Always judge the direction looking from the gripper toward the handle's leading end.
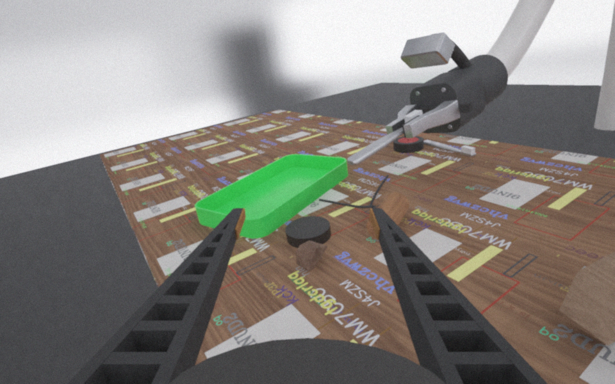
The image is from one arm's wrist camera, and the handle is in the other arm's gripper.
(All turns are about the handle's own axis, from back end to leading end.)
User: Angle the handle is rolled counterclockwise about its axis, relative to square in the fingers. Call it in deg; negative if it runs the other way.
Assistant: 8
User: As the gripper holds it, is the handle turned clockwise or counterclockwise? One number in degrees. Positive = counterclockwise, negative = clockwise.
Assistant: 8
